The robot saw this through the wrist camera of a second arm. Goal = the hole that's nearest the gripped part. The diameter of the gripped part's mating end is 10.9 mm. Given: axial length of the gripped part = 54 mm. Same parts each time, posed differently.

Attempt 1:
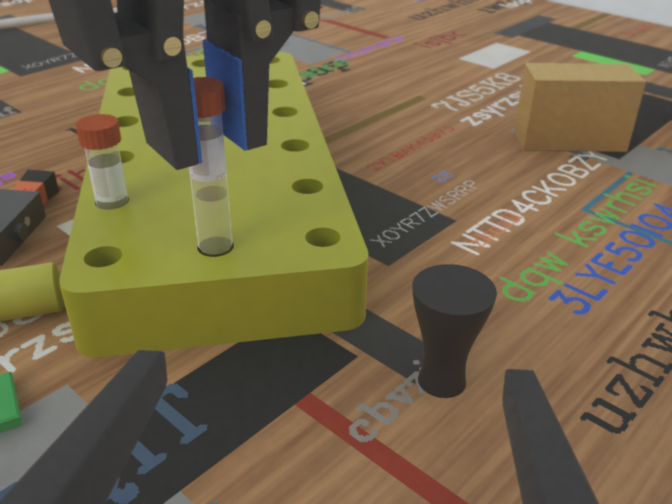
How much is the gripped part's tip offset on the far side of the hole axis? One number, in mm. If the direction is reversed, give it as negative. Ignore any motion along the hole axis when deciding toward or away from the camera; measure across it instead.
0

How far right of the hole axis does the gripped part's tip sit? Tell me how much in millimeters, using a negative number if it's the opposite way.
0
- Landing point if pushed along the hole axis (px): (215, 246)

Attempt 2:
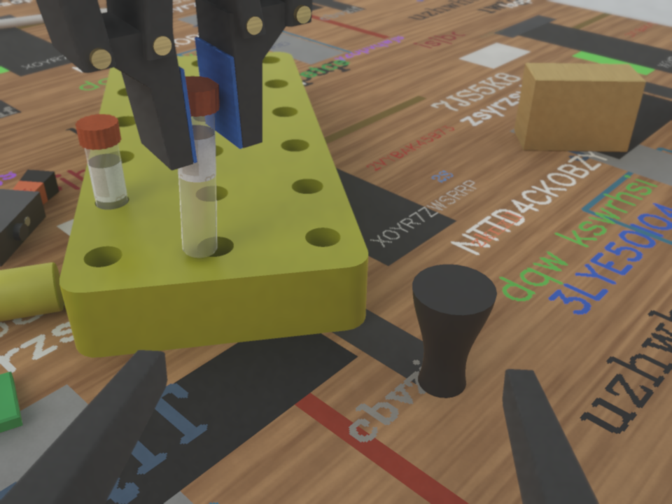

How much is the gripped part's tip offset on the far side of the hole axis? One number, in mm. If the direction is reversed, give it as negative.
-3

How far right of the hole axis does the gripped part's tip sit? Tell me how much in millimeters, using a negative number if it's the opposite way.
-5
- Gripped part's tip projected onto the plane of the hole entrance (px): (200, 253)

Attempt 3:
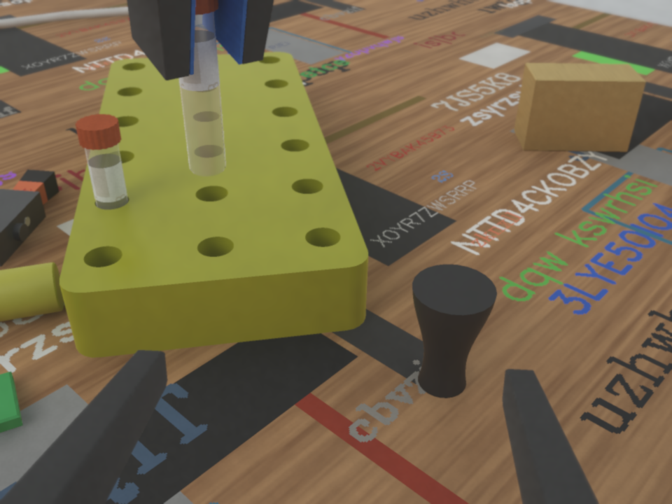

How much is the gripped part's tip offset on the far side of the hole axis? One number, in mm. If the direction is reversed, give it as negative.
0

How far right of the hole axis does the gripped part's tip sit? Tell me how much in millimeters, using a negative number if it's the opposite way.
0
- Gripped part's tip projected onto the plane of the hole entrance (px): (216, 246)

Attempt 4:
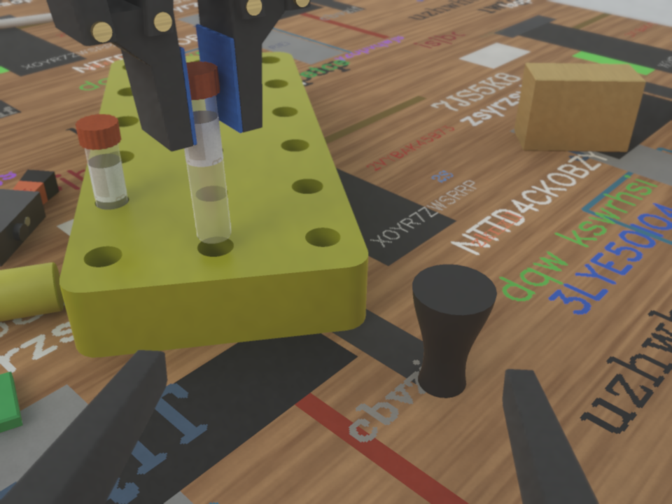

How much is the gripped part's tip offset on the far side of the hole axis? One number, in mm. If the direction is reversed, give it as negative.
0

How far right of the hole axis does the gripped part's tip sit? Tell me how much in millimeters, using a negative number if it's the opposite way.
0
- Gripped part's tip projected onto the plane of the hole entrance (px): (215, 246)

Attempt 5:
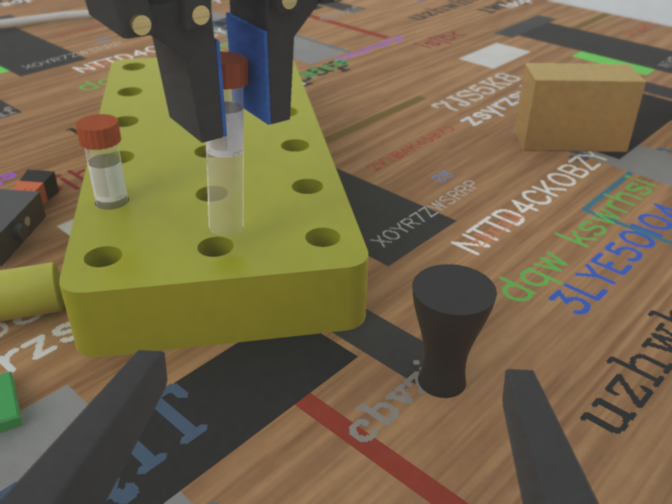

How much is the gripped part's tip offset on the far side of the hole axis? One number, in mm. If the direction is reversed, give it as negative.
-1

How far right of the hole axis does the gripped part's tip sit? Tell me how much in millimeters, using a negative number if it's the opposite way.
4
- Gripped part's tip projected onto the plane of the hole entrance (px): (227, 246)

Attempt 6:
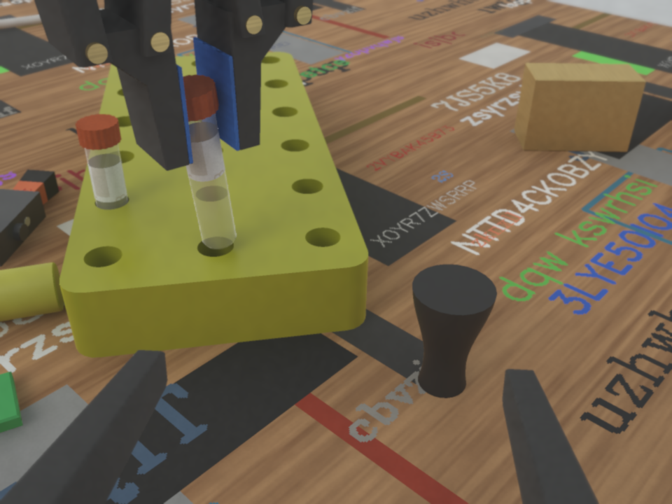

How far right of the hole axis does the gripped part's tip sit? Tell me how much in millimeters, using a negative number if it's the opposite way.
2
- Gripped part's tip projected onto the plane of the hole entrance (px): (220, 246)

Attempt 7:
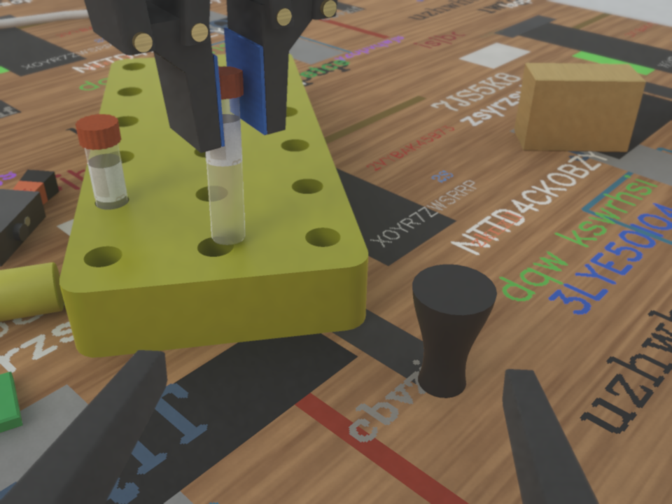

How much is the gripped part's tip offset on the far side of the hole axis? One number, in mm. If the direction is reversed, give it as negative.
3

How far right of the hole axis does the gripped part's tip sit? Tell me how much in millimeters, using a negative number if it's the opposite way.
4
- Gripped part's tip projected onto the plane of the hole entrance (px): (228, 240)

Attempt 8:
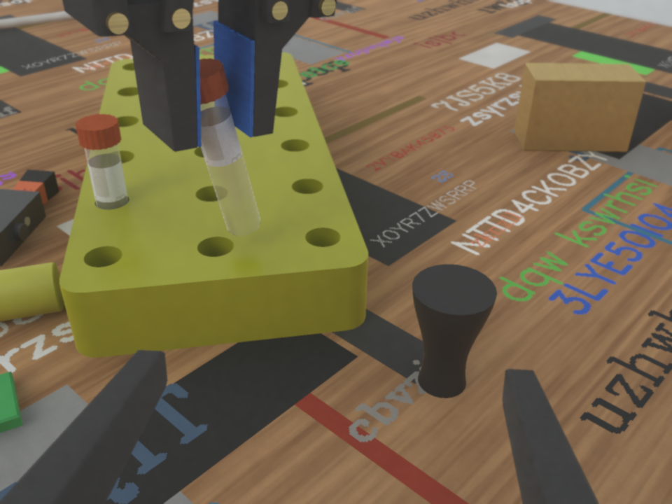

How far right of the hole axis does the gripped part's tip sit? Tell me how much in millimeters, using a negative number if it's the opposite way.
10
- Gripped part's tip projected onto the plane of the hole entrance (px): (246, 245)
